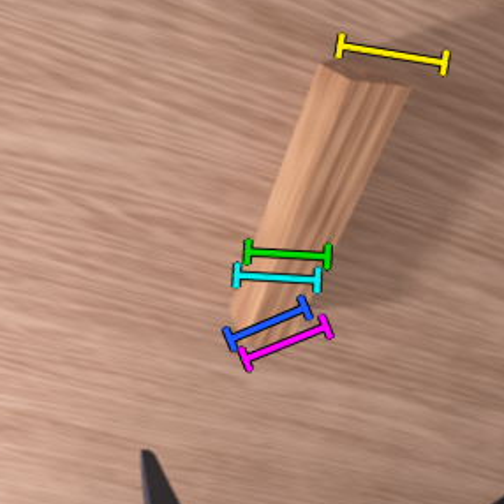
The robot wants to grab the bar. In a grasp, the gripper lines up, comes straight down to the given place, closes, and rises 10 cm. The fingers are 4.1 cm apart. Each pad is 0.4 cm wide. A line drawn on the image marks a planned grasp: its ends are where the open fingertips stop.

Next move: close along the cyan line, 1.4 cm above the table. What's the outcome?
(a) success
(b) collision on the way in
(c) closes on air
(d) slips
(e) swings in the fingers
a
